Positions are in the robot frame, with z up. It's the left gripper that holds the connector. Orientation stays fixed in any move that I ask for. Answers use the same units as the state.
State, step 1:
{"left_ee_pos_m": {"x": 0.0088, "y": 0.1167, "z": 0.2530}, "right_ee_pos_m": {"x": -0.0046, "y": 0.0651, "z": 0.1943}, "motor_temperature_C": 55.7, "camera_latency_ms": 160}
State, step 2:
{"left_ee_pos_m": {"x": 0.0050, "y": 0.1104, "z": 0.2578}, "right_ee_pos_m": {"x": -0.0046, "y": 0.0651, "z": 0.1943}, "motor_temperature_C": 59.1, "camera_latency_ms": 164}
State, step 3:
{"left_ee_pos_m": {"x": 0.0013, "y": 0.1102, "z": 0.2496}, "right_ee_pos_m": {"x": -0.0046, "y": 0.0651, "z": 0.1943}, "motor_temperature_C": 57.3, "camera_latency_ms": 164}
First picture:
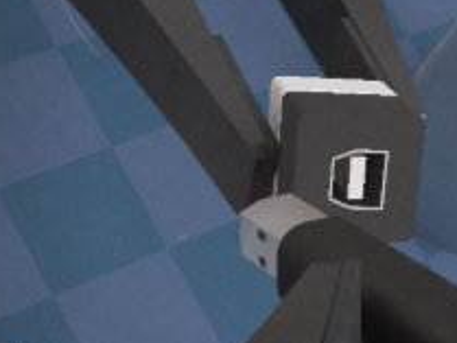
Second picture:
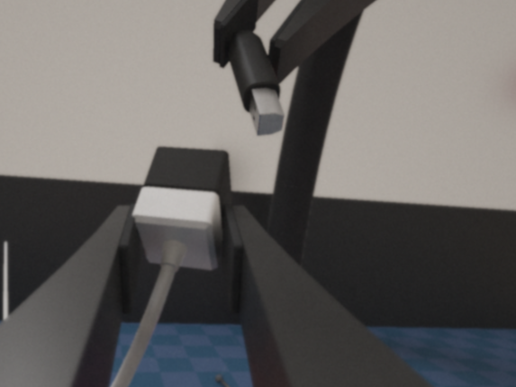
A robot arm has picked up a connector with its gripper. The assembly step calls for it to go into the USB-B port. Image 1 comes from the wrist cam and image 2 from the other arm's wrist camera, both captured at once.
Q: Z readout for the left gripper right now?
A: 0.2496 m
